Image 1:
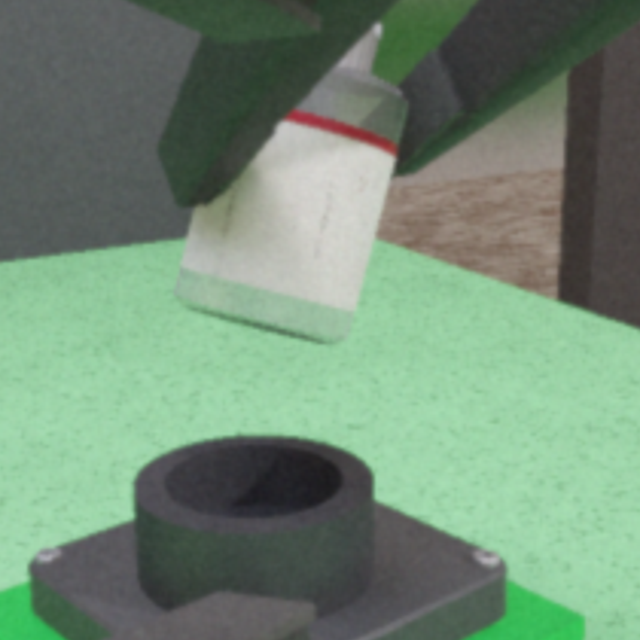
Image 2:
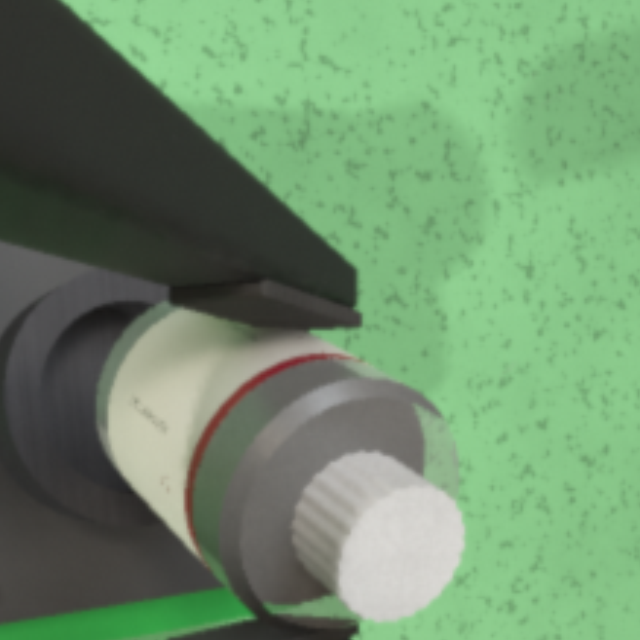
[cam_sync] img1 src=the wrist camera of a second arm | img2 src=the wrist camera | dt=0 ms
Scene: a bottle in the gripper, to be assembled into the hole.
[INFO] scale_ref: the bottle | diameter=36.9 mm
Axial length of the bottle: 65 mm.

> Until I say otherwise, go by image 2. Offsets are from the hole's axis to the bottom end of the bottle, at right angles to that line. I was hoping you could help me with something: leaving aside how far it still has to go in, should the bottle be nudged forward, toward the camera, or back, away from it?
back

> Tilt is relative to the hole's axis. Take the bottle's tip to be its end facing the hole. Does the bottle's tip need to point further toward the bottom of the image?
Yes

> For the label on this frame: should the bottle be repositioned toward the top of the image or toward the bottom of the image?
Top

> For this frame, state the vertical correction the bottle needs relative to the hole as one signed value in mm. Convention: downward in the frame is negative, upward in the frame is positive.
+1.5 mm

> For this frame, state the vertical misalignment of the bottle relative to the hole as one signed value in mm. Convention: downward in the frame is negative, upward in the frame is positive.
-1.5 mm
